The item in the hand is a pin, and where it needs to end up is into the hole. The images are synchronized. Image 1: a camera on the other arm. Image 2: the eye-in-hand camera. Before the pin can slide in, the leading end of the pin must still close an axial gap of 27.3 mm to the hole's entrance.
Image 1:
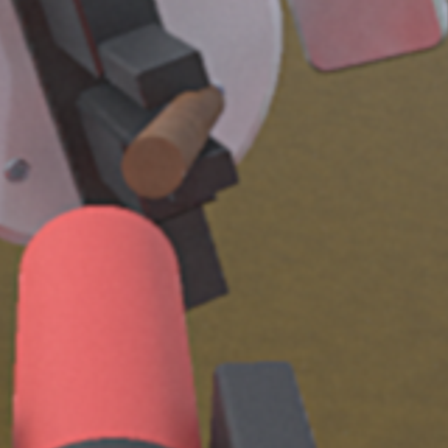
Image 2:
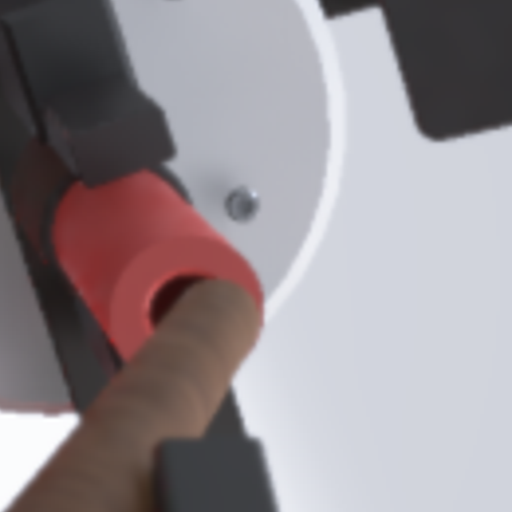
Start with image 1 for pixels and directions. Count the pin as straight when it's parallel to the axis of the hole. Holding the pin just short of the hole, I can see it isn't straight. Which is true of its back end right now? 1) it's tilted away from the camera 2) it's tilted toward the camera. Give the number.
1

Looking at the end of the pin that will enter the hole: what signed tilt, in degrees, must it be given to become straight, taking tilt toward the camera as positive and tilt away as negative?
-19°

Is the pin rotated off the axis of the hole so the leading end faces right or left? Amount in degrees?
8° left

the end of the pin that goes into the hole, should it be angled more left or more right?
right

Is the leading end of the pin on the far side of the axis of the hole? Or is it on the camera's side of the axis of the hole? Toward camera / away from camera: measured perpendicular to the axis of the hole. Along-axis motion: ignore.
Far side

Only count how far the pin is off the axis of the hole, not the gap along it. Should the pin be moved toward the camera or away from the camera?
toward the camera

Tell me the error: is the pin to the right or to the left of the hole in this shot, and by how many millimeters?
To the right, 7 millimeters

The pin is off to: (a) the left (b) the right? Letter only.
b
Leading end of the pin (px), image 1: (153,166)
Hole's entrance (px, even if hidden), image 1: (99,276)
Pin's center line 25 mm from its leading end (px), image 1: (173,140)
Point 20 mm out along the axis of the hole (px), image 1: (94,186)
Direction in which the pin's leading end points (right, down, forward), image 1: [-0.17, 0.18, -0.97]
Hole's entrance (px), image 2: (188,312)
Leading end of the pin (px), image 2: (217,320)
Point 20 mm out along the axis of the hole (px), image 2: (233,367)
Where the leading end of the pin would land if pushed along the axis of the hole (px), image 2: (156,251)
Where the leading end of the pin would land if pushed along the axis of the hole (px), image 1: (168,285)

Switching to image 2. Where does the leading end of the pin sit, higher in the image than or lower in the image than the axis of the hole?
Higher
